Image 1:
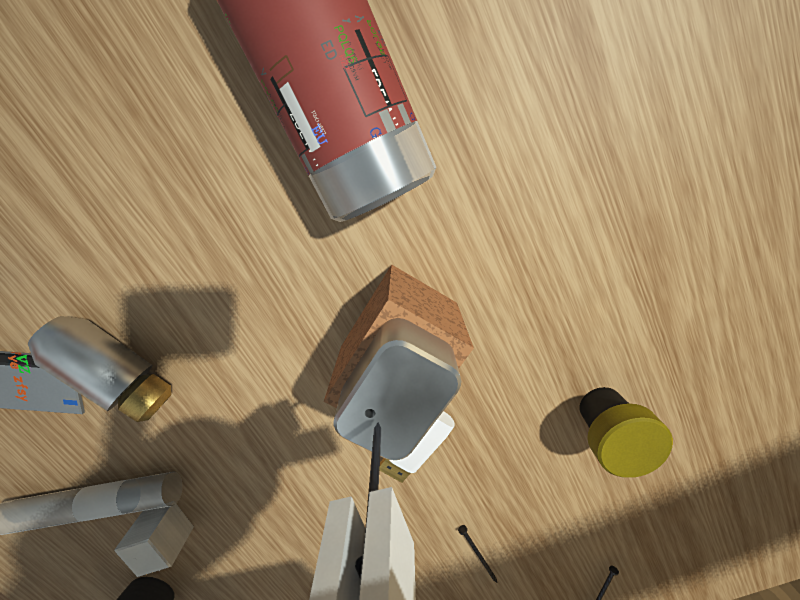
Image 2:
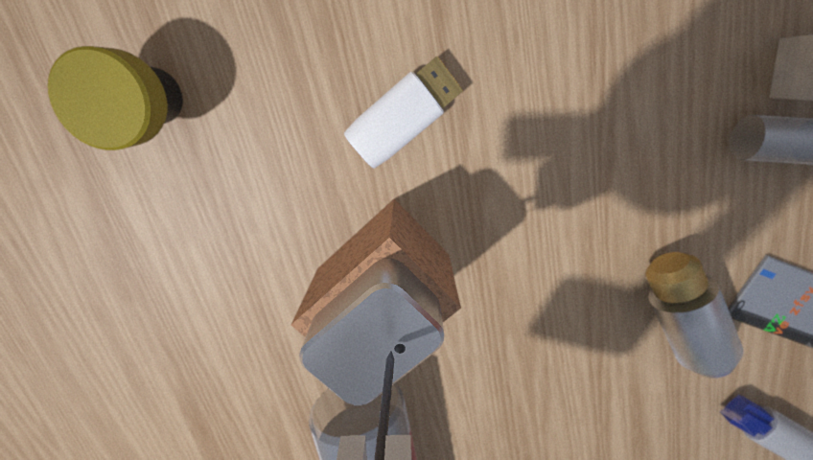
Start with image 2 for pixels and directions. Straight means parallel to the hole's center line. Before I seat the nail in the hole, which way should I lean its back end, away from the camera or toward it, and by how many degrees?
Toward the camera, by 3 degrees.
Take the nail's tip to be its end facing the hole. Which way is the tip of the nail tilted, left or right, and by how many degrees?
Right, 2 degrees
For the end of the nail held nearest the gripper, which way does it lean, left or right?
left
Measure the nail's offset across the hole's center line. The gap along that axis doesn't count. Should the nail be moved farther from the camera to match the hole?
Yes
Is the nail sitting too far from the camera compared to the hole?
No
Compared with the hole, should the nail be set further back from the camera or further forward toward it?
Further back
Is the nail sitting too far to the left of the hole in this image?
Yes
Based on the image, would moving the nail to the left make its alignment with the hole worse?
Yes
